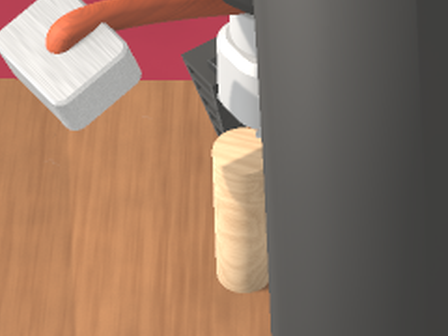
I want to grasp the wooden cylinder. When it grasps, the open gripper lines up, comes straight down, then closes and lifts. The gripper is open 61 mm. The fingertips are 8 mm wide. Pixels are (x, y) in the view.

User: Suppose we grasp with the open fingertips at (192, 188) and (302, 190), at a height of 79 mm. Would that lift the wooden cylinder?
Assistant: Yes
